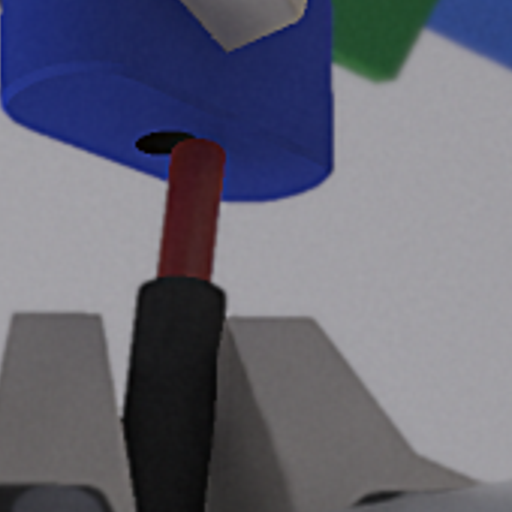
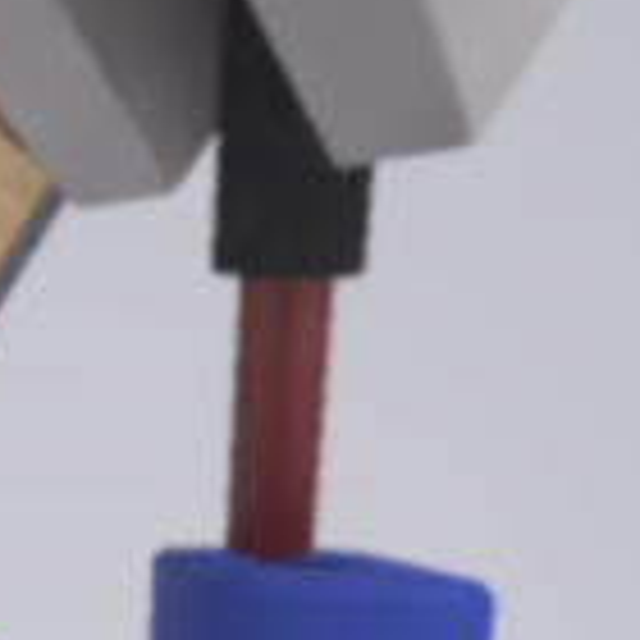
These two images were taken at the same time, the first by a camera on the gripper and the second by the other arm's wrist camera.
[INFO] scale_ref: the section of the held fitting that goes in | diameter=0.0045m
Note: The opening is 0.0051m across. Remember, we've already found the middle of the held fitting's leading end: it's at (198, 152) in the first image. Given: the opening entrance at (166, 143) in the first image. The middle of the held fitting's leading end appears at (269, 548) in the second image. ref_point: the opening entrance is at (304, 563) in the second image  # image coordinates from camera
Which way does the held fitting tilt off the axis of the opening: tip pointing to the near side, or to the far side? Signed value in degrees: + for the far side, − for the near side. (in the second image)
11.2
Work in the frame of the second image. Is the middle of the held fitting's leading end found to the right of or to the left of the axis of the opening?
left
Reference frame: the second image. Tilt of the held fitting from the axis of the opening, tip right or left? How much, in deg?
0.5 deg left
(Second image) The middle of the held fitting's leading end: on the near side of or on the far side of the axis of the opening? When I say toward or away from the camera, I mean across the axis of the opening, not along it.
far side
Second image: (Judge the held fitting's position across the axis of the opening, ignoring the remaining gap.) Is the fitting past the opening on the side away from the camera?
Yes
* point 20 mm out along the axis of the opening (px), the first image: (166, 382)
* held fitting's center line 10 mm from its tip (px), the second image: (283, 337)
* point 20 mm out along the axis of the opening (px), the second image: (333, 111)
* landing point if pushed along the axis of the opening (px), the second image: (268, 560)
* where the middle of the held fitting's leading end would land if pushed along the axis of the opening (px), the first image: (198, 146)
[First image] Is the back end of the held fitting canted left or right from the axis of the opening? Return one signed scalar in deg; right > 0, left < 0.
-6.0
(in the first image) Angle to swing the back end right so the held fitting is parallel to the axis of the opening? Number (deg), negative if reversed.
6.0
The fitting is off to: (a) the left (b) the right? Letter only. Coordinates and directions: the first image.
b
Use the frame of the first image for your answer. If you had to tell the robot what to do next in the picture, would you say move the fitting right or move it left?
I'd say move it left.
